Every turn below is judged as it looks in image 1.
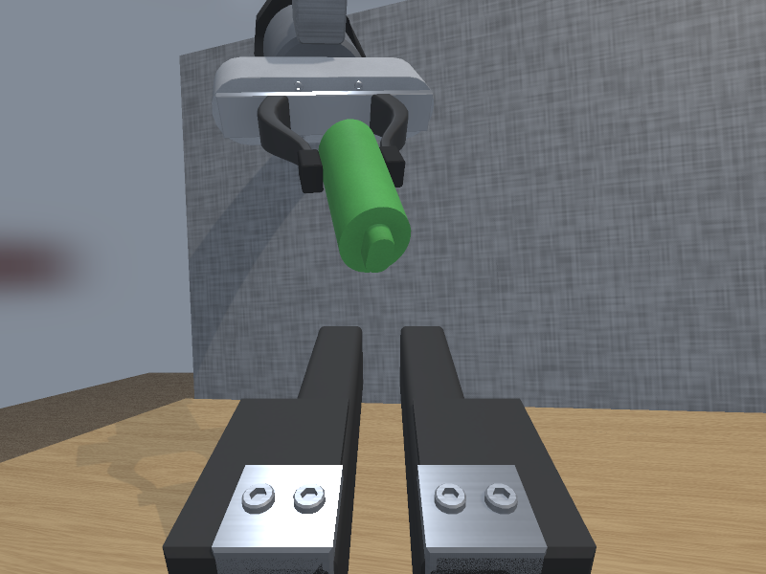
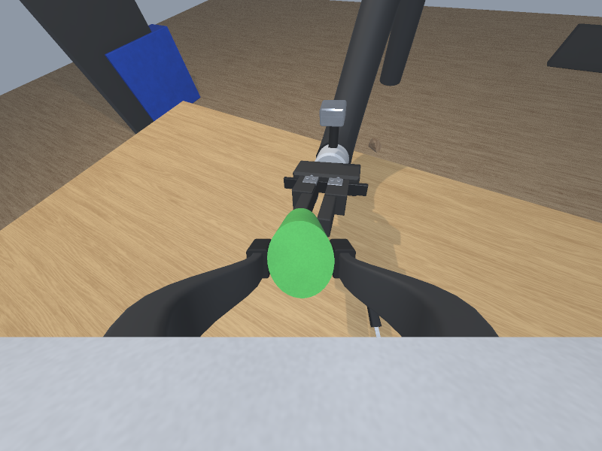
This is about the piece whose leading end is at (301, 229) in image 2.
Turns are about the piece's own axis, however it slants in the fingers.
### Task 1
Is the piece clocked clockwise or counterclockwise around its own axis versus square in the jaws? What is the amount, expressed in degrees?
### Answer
clockwise, 6°
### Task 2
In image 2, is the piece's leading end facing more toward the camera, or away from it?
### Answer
away
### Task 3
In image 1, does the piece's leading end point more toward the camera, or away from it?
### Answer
toward
